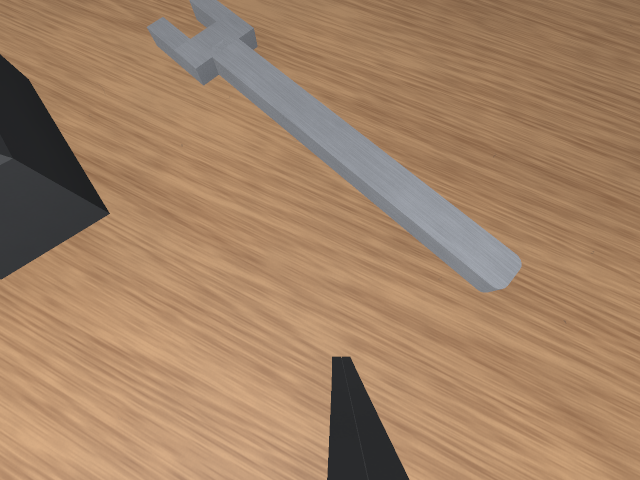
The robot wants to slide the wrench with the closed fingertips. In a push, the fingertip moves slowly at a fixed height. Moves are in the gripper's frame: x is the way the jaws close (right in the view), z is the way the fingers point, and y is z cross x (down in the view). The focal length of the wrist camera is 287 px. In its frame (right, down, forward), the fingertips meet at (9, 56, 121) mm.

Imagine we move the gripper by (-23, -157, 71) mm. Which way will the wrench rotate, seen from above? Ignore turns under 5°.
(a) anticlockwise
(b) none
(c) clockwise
b

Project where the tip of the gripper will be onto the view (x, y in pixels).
(293, 61)

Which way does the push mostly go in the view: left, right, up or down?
up

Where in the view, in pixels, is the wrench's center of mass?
(303, 117)

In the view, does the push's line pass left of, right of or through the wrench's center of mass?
Through it

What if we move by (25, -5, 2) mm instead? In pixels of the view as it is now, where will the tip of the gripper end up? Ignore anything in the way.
(399, 360)
